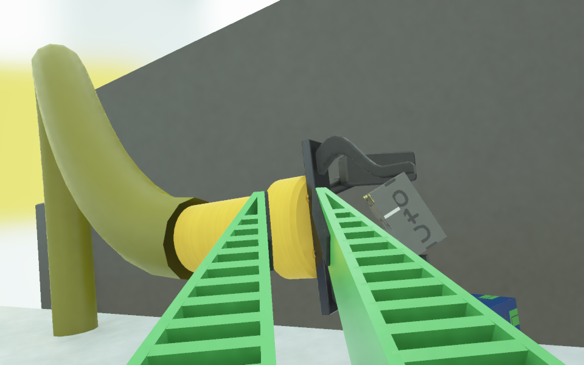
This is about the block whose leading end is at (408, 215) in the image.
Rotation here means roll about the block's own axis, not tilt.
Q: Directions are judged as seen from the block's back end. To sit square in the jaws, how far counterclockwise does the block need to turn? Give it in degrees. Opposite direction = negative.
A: 25.8
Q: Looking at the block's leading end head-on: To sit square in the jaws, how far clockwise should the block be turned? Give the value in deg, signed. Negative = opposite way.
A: 25.8
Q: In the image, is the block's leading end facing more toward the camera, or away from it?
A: Toward
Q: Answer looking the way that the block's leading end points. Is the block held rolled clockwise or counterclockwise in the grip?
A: Clockwise
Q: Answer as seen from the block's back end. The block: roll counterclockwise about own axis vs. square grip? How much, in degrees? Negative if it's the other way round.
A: -25.8
